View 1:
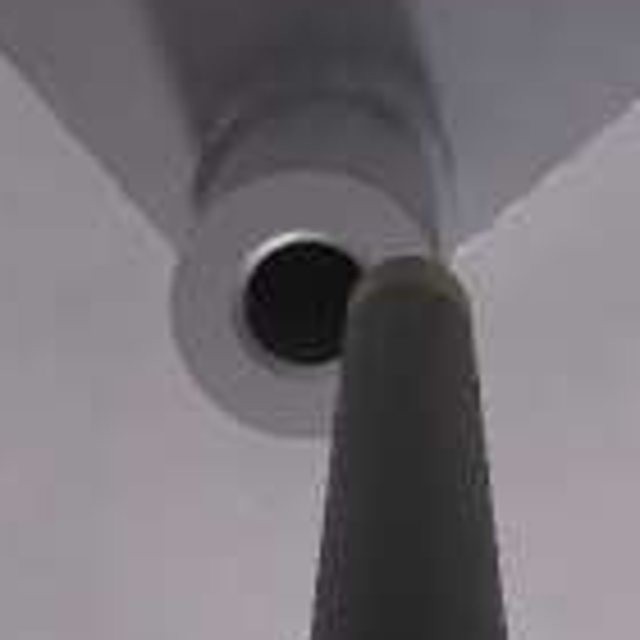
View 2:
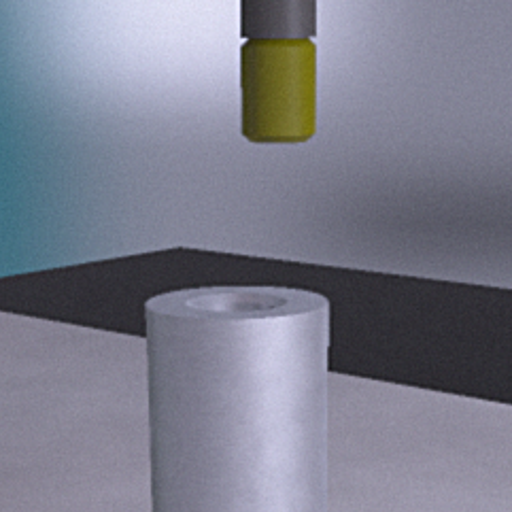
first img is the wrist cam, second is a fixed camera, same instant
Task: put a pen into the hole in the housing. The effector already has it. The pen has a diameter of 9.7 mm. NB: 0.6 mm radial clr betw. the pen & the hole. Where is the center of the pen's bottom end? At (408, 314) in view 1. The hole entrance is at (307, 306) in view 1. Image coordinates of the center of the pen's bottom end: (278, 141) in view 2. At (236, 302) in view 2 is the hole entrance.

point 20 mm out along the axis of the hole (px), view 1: (297, 360)
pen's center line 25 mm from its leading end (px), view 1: (408, 393)
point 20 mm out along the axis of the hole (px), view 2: (234, 143)
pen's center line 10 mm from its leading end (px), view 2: (278, 61)
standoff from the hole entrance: 20 mm
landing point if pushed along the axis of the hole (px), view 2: (279, 291)
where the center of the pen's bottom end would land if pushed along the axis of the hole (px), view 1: (408, 265)

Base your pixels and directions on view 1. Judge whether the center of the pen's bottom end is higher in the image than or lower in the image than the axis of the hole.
higher

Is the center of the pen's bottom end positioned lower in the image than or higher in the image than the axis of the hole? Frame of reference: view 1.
higher
